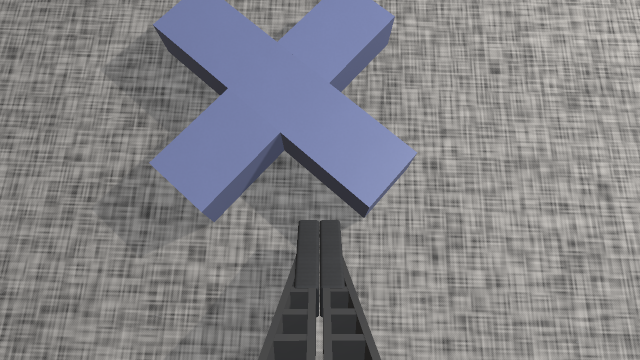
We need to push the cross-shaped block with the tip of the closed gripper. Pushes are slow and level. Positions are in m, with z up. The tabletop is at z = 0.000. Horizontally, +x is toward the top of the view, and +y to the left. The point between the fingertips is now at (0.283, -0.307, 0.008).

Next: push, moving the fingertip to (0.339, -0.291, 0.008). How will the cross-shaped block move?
It slides along with almost no turn.

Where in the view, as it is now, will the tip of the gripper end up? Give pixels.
(280, 96)

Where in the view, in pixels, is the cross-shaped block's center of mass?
(280, 97)

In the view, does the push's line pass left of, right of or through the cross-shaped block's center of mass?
Through it
